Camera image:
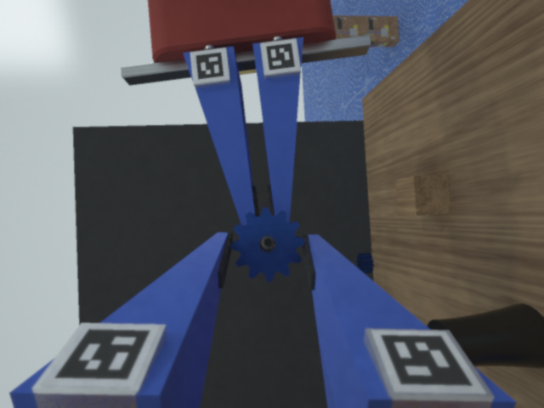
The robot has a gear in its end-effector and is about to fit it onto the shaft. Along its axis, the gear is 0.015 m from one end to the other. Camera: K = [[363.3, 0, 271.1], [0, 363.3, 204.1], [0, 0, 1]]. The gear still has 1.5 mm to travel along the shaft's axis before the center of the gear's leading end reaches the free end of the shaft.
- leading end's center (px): [267, 241]
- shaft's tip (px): [267, 242]
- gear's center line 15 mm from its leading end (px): [267, 244]
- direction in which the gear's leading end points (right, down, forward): [0.00, 0.03, 1.00]
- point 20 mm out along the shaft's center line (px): [266, 242]
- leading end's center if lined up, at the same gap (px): [267, 242]
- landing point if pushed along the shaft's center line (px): [268, 241]
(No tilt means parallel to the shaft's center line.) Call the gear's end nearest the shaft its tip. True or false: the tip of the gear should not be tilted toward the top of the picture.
True
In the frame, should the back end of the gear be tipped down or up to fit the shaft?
up
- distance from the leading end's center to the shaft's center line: 0 mm
